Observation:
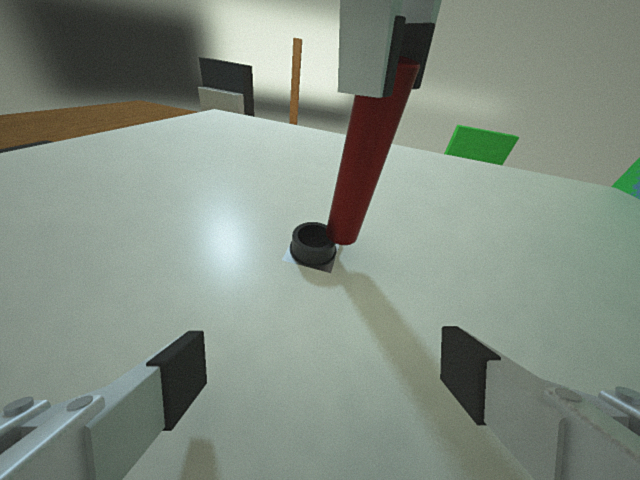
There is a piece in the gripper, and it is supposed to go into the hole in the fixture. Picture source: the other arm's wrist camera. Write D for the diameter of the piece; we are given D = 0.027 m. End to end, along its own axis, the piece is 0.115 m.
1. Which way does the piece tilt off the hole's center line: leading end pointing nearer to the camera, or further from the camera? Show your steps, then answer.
If it were straight, the piece would be seen about 50° from end-on
It's seen about 48° from end-on
Its rear end leans 50 - 48 = 2° nearer to the camera, so its leading end points further from the camera
=> further
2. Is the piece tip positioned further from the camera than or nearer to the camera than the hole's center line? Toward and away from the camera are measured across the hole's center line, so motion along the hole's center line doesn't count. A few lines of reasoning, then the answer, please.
Leading end at (341, 233), hole at (314, 235)
Gap along the axis ≈ 4.2 mm
Pushed straight in, it lands at (340, 237)
Its miss has a component of 2.7 px further from the camera
Scale that way ≈ 0.79 px/mm
Offset = 2.7 / 0.79 = 3.4 mm
=> further
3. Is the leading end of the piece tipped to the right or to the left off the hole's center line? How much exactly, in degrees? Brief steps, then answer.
Leading end at (341, 233)
50 mm back along its center line: (356, 180)
If it were straight, that would be at (354, 178)
The difference has a component of 2.9 px to the right
At about 1.48 px/mm, that's 2.9 / 1.48 = 2.0 mm
Its rear end leans asin(2.0 / 50) = 2° that way, so its leading end points to the left
=> 2° left
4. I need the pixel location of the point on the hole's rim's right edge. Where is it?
(331, 238)
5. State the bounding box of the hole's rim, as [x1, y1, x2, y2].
[297, 224, 331, 247]
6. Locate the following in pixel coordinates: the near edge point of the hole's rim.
(312, 247)
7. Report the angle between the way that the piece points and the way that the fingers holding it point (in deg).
10
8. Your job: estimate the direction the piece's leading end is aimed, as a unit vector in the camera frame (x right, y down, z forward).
[-0.14, 0.66, 0.74]
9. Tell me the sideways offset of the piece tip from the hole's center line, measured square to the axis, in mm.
22.2
